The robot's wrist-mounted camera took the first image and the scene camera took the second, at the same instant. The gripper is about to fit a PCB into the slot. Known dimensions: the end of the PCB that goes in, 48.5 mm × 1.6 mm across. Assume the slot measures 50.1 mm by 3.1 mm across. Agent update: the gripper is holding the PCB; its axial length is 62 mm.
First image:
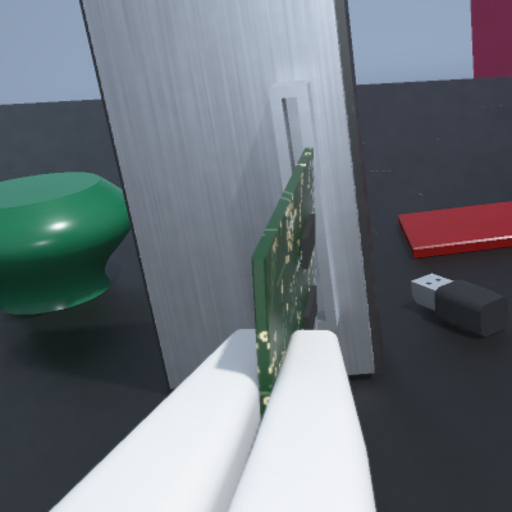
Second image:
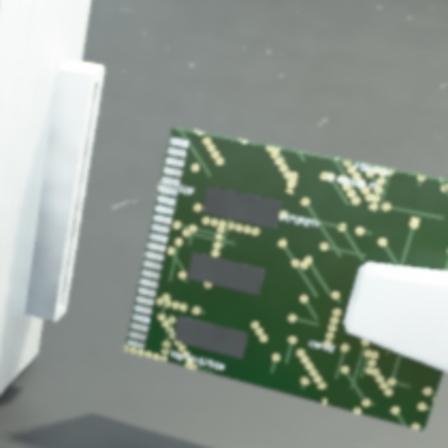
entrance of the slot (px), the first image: [305, 216]
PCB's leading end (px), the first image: [312, 268]
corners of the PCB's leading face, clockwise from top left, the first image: [305, 150], [313, 150], [318, 374], [310, 374]
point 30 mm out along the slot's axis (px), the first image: [288, 263]
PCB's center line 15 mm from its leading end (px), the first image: [304, 297]
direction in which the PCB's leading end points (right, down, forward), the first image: [0.00, -0.39, 0.92]
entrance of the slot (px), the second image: [78, 200]
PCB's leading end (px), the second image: [147, 242]
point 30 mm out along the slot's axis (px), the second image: [219, 231]
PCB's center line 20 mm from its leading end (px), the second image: [242, 264]
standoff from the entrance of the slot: 16 mm
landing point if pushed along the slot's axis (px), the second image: [76, 226]
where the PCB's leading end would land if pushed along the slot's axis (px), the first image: [318, 243]
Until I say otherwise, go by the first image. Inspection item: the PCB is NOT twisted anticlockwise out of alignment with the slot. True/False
True
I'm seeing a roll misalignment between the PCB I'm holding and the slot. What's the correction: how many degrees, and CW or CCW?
6° CCW
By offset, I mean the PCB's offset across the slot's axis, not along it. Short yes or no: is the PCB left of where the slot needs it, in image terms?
No
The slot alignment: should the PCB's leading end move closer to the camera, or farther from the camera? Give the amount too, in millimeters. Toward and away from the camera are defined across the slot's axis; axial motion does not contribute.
5 mm closer
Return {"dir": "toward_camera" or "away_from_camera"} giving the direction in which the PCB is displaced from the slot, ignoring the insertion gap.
{"dir": "away_from_camera"}
